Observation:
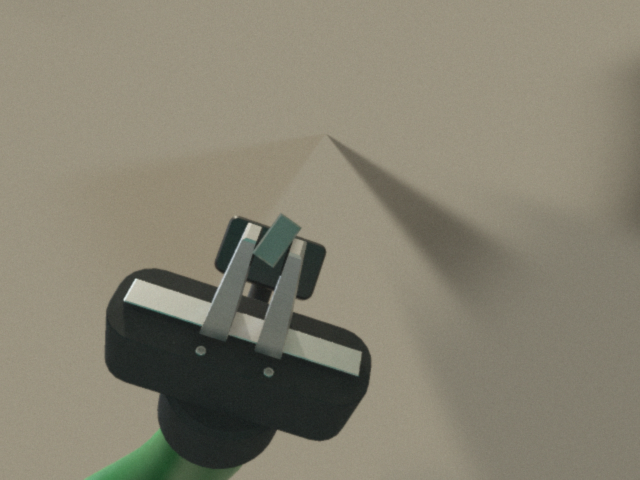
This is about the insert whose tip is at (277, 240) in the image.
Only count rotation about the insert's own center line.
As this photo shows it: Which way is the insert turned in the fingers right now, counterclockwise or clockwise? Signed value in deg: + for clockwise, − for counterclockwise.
17
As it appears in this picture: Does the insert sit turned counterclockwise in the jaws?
no
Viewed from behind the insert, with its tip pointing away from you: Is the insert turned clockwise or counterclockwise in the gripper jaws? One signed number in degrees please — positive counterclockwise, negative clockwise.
17
